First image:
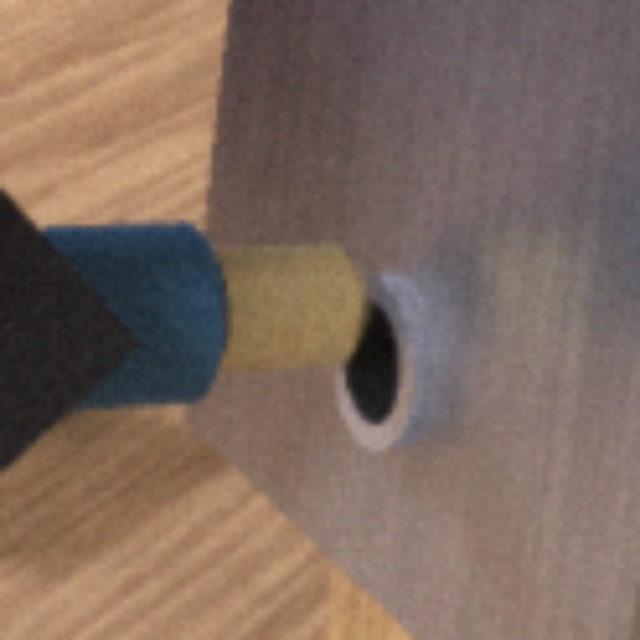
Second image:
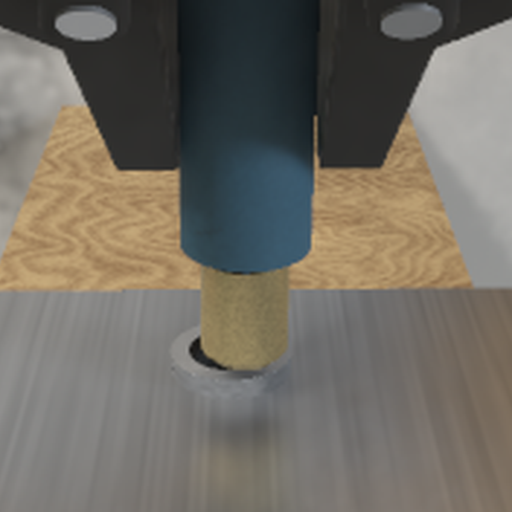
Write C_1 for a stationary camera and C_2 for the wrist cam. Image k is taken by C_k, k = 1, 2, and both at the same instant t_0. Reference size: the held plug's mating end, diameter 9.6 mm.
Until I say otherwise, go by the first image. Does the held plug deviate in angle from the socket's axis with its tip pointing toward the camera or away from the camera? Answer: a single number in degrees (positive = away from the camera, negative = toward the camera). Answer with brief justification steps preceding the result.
If it were straight, the held plug would be seen about 63° from end-on
It's seen about 64° from end-on
Its rear end leans 64 - 63 = 1° away from the camera, so its tip points toward the camera
So: -1
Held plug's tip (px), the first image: (349, 304)
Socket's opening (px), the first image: (371, 362)
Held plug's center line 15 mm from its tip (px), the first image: (174, 313)
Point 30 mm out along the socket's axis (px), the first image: (16, 393)
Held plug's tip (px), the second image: (244, 355)
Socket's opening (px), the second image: (231, 349)
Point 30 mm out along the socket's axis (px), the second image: (229, 103)
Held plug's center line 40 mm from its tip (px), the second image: (248, 7)
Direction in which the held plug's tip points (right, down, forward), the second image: [-0.01, 0.91, 0.41]
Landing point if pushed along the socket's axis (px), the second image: (244, 369)
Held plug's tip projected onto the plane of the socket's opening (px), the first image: (370, 302)
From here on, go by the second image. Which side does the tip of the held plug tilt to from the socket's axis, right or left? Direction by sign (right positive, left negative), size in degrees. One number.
-1
